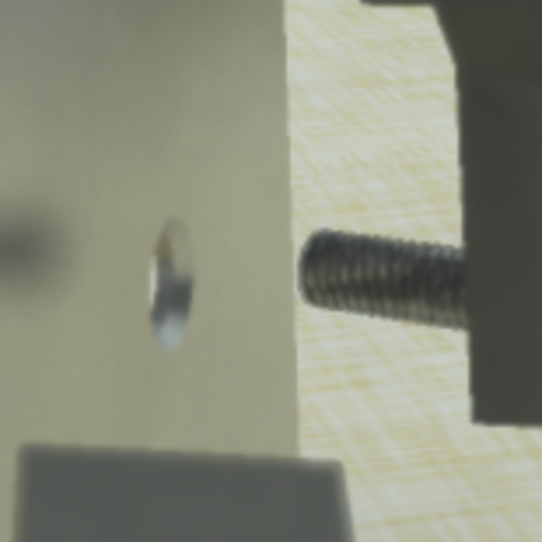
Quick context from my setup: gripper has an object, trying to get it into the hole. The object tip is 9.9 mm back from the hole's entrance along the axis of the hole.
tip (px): (315, 267)
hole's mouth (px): (172, 284)
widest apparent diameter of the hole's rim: 104 px
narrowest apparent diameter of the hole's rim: 33 px
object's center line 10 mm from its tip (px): (440, 286)
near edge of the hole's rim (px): (155, 283)
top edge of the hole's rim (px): (175, 232)
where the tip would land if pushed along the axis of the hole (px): (184, 258)
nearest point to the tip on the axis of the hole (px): (304, 293)
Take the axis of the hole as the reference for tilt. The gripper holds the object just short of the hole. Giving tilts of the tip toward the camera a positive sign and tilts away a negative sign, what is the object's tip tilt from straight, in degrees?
-12.7°
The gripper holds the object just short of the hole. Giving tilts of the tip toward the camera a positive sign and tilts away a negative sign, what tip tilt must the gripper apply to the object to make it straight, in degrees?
+12.7°
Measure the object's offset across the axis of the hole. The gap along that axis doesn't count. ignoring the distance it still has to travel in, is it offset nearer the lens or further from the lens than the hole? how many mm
further from the lens, 2.5 mm
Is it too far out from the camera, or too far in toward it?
Too far out from the camera, 2.5 mm.
